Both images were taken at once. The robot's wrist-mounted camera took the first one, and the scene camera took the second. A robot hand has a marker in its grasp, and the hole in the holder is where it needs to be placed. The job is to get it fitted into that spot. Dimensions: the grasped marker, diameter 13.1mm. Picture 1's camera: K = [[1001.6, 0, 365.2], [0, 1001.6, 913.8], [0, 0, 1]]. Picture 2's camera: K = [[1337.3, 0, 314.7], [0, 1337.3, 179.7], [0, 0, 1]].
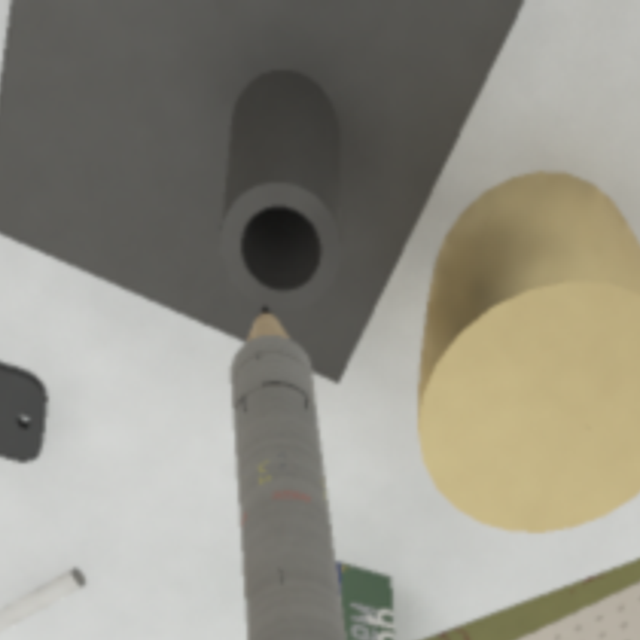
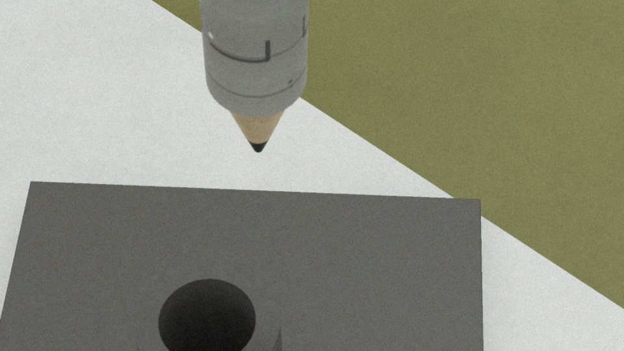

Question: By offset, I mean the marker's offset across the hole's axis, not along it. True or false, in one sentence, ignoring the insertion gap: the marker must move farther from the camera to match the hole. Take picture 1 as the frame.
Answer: True, it must move farther from the camera.
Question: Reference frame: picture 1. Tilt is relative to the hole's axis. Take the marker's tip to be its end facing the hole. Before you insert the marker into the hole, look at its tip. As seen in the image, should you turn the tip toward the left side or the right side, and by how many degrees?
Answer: The right side, 5 degrees
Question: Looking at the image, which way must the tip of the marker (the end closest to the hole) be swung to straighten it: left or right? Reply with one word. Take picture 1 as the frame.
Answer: right
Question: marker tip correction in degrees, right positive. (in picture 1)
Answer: 5
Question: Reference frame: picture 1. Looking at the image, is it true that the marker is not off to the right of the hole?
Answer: Yes
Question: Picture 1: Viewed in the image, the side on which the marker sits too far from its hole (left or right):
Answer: Left
